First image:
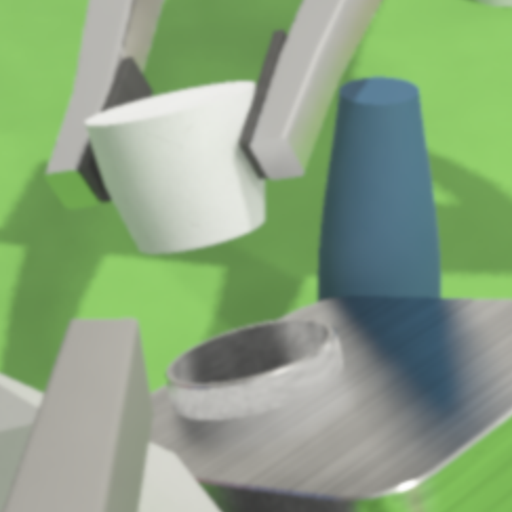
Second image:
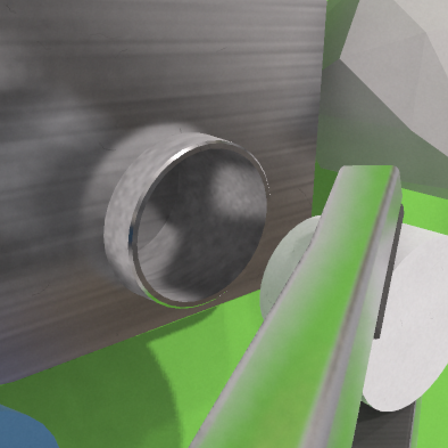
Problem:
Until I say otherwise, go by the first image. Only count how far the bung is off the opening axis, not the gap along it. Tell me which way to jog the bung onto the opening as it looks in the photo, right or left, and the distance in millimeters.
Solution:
Right, 3.0 millimeters
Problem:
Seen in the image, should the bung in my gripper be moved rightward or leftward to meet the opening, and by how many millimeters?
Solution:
Rightward, 3.0 mm
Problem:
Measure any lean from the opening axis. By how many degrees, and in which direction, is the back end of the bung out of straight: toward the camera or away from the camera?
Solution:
2°, away from the camera
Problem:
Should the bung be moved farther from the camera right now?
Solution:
No
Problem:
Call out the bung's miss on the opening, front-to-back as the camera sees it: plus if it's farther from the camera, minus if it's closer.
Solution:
+1.3 mm
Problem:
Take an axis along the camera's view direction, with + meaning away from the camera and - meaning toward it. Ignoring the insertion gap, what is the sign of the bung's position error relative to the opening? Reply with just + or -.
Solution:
+
